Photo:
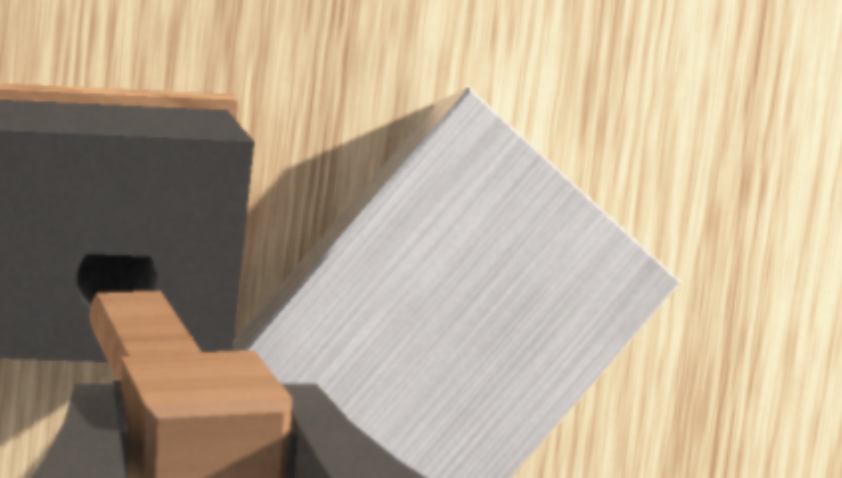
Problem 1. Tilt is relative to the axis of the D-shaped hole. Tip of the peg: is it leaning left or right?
Left.
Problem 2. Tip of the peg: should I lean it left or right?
Right.
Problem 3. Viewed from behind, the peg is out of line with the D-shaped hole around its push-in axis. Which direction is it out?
Counterclockwise
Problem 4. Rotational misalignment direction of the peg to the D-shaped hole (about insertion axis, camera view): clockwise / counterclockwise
counterclockwise
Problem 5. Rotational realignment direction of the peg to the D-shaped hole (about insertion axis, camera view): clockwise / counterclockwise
clockwise
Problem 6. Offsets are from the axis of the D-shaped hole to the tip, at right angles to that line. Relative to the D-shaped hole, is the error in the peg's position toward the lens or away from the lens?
Toward the lens
